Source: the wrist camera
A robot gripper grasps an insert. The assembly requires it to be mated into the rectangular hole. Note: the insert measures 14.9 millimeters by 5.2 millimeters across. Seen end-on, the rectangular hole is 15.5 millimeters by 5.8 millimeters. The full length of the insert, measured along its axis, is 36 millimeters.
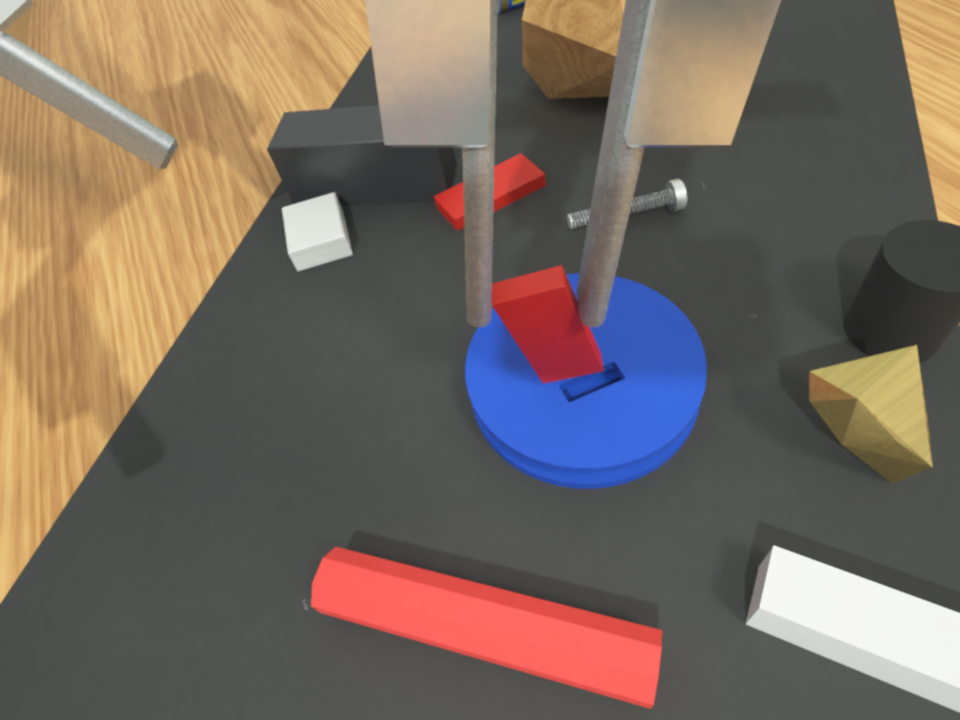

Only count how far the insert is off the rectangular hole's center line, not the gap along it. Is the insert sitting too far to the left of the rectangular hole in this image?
Yes

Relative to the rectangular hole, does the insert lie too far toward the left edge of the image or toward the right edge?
It lies too far toward the left edge.

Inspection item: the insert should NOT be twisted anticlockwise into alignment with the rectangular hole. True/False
False

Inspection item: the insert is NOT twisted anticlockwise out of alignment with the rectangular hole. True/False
True

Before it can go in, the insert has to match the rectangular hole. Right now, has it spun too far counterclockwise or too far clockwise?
clockwise

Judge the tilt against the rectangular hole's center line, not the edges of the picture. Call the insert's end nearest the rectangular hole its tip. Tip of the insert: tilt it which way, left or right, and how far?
13° to the left

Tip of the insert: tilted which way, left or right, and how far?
13° to the right

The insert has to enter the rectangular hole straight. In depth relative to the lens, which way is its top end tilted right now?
Toward the lens
